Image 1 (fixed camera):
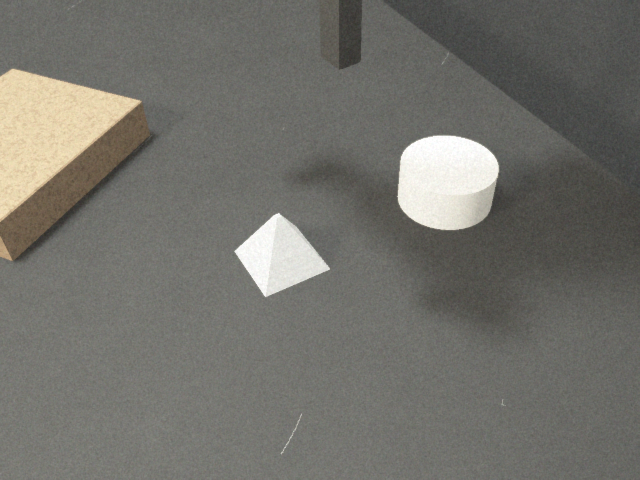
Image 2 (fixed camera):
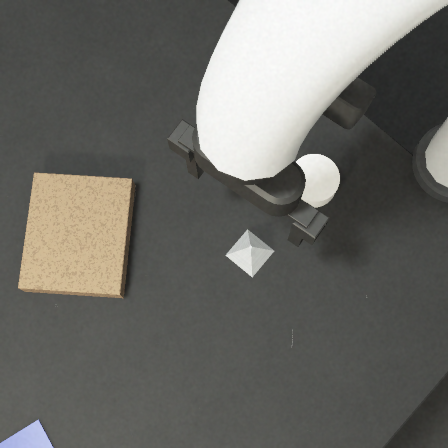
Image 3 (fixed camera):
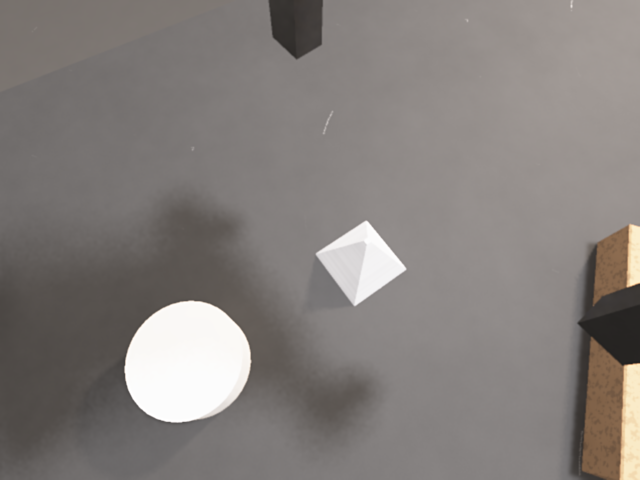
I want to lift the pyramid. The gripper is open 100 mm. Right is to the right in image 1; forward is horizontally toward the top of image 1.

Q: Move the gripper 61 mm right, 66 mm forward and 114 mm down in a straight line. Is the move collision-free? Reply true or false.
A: false
